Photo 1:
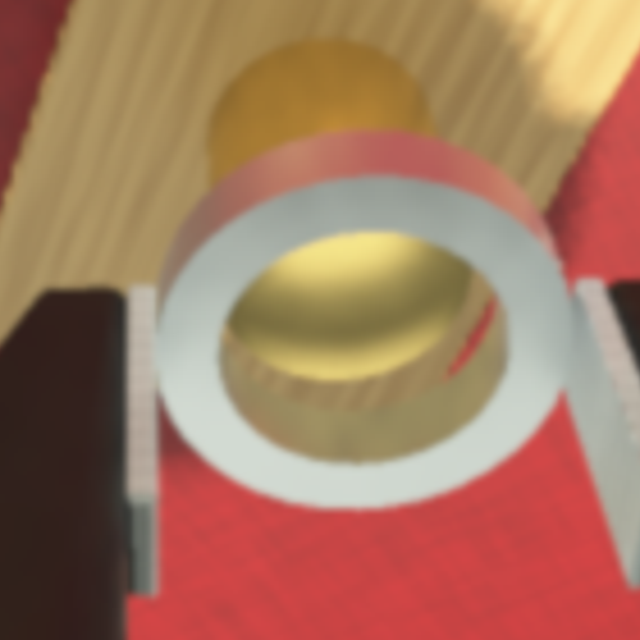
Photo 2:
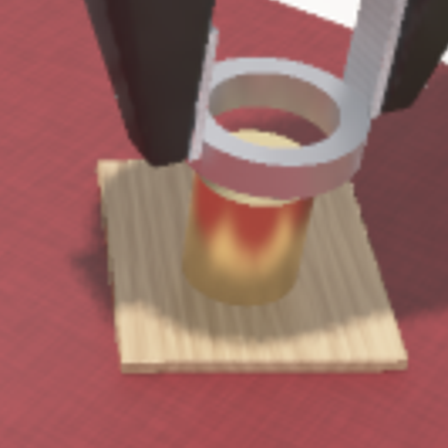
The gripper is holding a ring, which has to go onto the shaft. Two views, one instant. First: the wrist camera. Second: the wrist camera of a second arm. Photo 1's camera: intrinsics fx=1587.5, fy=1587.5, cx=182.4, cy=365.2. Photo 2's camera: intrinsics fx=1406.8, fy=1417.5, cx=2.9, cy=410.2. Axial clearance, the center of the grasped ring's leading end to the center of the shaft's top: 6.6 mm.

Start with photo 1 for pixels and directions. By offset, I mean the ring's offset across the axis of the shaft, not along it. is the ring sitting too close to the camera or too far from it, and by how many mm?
too close to the camera, 1.9 mm

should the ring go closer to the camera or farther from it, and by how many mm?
farther from the camera, 1.9 mm

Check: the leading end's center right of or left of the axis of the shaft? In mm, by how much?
0.7 mm right

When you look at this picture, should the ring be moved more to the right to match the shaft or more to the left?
left

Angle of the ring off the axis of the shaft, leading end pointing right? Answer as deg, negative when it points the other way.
1
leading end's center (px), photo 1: (356, 303)
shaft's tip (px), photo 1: (343, 278)
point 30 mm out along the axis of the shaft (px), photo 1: (384, 514)
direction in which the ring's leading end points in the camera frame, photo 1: [0.00, -0.62, 0.79]
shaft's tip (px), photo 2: (257, 167)
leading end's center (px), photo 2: (266, 143)
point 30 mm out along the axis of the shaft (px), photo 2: (283, 19)
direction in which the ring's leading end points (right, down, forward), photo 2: [-0.04, 0.70, 0.71]
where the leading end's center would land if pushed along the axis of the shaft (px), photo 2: (261, 174)
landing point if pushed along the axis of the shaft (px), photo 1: (348, 258)

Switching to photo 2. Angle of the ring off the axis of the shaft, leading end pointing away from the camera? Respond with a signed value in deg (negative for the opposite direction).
-1
